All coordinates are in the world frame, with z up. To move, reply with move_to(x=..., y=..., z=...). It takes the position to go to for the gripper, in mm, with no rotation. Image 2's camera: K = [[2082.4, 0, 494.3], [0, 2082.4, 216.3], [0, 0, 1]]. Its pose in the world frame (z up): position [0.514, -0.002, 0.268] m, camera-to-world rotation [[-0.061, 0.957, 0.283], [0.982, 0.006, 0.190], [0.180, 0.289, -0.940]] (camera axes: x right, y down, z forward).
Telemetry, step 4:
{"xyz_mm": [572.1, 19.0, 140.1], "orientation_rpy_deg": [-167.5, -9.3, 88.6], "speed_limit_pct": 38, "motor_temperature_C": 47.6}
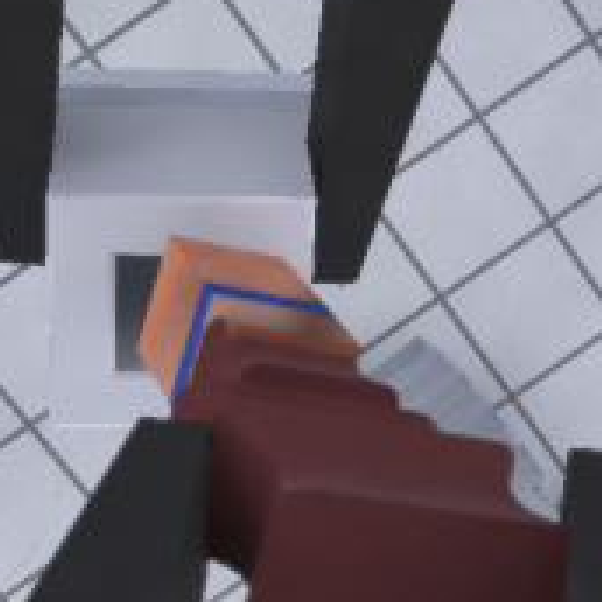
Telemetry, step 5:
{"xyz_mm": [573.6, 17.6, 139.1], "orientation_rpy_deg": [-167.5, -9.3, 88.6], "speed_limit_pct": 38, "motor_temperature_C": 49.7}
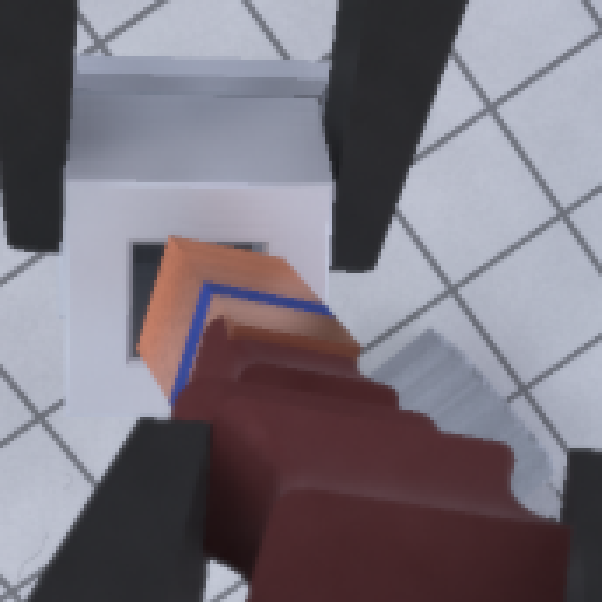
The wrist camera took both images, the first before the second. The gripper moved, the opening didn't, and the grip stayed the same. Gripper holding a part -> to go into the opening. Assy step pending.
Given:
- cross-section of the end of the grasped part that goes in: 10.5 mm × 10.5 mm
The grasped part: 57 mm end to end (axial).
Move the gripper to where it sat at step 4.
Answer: move_to(x=572.1, y=19.0, z=140.1)
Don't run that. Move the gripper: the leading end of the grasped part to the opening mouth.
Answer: move_to(x=574.6, y=16.7, z=137.1)
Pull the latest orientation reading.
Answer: [-167.5, -9.3, 88.6]
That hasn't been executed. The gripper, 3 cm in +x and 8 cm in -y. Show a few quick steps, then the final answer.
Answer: Now at [573.6, 17.6, 139.1]
Move by [30.0, -80.0, 0.0]
x: 573.6 + 30.0 = 603.6
y: 17.6 - 80.0 = -62.4
z: 139.1 + 0.0 = 139.1
Answer: move_to(x=603.6, y=-62.4, z=139.1)
